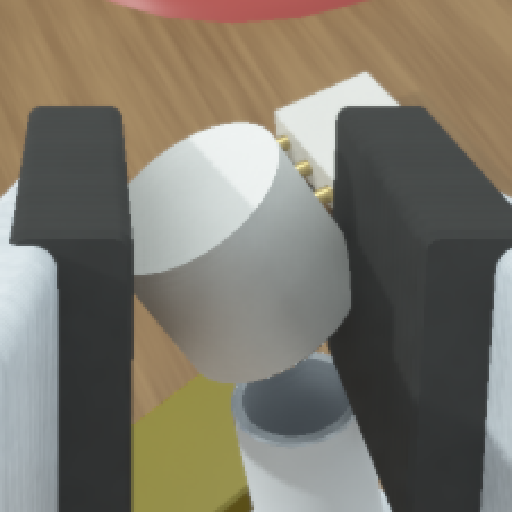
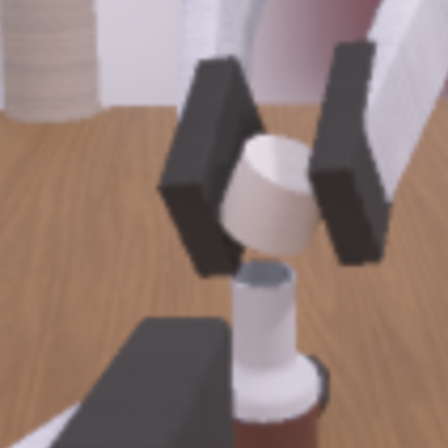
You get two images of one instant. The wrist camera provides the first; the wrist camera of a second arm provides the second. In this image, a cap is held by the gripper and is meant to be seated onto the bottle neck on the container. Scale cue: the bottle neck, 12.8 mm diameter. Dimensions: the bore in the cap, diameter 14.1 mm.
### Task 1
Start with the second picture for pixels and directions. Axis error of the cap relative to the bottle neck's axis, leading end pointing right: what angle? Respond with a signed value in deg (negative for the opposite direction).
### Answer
-20

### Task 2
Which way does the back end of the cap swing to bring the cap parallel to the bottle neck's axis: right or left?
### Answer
left

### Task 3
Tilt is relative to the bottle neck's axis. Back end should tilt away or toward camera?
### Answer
away

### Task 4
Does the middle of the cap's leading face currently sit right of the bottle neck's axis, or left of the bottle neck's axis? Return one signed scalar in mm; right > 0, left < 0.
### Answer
0

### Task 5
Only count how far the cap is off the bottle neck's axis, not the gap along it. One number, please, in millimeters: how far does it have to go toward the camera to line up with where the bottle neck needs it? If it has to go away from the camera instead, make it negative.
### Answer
-1 mm

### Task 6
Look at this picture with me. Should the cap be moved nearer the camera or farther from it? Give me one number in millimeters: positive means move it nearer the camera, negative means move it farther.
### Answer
-1 mm
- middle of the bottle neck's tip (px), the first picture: (296, 395)
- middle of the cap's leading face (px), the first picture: (273, 306)
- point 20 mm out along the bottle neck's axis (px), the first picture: (265, 234)
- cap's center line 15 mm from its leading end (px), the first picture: (188, 197)
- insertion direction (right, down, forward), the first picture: [0.21, 0.83, 0.52]
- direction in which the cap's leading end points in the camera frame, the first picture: [0.56, 0.72, 0.42]
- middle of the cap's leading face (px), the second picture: (264, 227)
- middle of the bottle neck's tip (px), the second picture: (263, 273)
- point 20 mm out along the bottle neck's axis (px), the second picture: (262, 180)
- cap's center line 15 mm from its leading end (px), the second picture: (291, 164)
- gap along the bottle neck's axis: 11 mm
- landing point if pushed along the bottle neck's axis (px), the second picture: (265, 276)
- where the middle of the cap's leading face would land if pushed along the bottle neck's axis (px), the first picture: (289, 389)

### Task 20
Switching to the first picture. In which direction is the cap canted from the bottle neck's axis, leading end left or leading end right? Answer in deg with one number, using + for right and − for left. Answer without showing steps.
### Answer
22

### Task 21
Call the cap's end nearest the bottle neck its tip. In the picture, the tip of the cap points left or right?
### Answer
right
